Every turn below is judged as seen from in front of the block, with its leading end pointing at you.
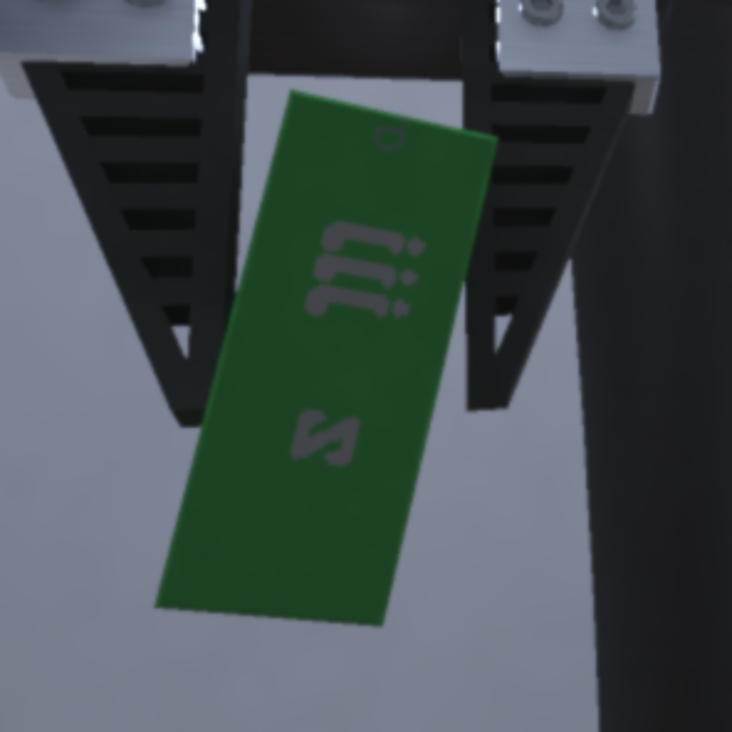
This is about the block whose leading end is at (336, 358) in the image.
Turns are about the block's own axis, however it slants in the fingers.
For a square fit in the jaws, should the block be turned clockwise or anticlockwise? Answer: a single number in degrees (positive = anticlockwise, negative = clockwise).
13
